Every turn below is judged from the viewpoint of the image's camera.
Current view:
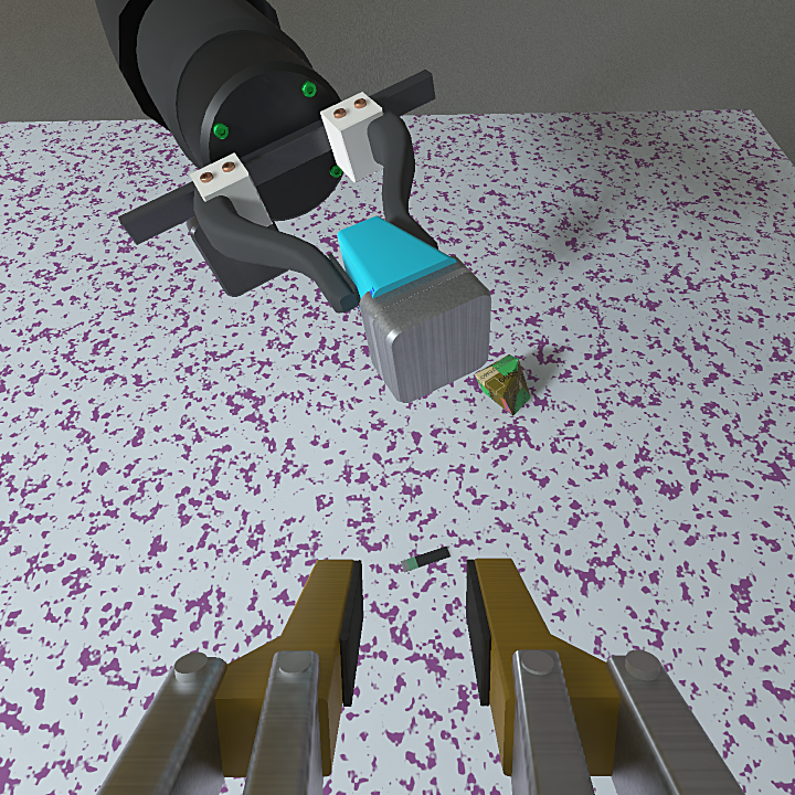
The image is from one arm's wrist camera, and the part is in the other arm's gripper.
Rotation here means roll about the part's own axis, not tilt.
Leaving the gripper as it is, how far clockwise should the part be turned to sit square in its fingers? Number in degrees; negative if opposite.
-6
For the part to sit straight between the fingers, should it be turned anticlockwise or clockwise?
Anticlockwise
